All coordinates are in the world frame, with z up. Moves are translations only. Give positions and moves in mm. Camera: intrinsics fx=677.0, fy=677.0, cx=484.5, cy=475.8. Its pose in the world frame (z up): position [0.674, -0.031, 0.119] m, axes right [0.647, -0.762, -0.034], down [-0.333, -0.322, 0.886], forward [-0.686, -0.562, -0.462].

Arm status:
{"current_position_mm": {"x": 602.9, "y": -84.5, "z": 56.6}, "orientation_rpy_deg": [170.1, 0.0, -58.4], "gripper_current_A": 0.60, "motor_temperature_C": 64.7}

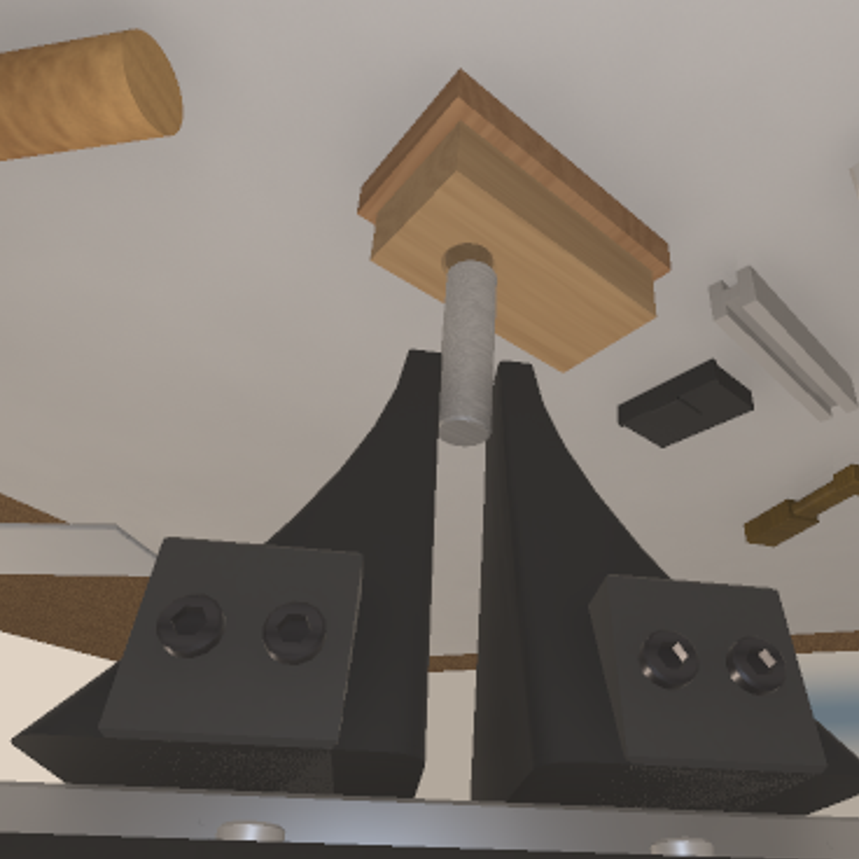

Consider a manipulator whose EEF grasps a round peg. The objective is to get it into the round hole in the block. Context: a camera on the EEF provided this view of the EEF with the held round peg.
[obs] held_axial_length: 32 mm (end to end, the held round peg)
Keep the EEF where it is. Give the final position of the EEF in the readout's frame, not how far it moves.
{"x": 602.9, "y": -84.5, "z": 56.6}
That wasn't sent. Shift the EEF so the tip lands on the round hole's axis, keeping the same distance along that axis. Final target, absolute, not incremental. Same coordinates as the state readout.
{"x": 595.1, "y": -89.5, "z": 56.6}
